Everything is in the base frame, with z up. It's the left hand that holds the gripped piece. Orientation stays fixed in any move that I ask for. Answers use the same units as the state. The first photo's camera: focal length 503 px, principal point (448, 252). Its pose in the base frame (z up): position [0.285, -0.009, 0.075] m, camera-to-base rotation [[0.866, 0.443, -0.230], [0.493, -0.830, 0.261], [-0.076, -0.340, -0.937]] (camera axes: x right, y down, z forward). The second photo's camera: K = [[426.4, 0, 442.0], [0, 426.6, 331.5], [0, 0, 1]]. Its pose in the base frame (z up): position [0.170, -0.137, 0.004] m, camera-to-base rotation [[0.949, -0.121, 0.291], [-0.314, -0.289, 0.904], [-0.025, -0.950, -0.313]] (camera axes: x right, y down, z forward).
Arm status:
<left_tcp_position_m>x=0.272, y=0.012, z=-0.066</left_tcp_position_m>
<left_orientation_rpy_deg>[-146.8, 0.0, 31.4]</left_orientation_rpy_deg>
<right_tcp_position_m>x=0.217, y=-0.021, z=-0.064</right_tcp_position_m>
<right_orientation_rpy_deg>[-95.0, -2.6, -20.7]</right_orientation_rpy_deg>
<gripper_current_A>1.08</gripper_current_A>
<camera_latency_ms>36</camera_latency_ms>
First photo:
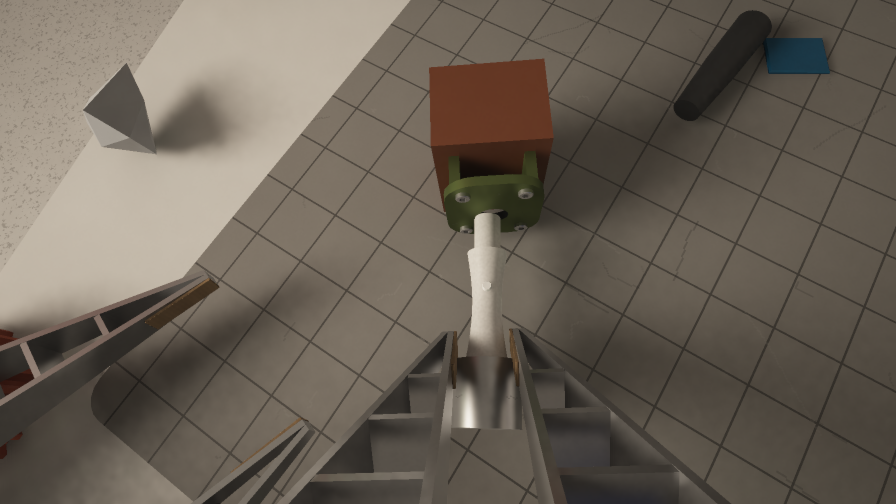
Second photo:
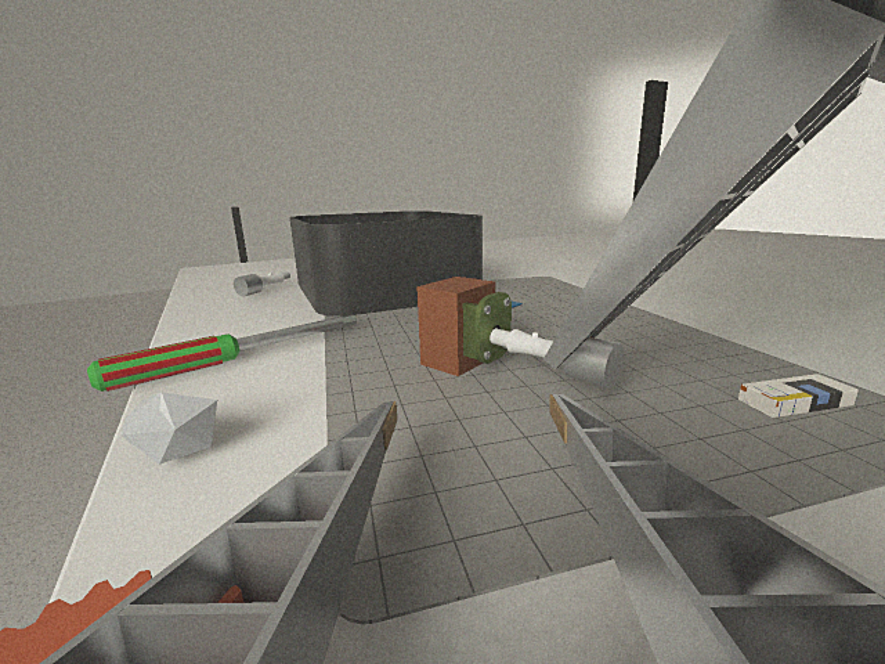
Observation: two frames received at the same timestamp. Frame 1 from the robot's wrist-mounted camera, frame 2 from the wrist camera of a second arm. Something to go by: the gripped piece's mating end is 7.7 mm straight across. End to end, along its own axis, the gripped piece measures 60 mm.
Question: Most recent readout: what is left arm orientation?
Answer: [-146.8, 0.0, 31.4]
